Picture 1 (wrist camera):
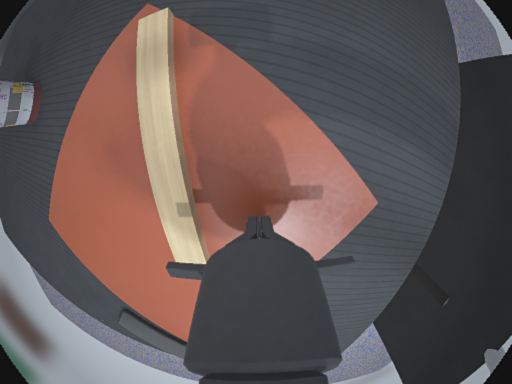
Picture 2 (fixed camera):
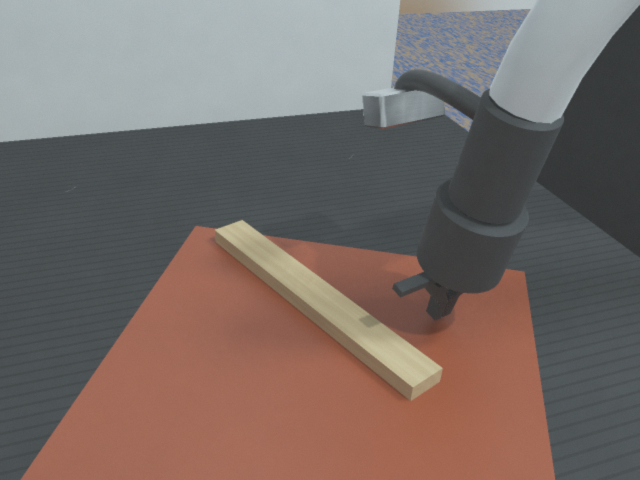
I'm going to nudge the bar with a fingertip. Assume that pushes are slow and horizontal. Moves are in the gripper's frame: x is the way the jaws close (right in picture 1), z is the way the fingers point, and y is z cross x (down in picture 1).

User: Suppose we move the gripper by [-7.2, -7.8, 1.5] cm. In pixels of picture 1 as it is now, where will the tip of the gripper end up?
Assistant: [157, 121]

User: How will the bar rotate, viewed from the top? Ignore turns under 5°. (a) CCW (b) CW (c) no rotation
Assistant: c

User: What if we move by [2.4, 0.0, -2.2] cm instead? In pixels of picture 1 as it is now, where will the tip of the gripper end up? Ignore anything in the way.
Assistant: [295, 239]
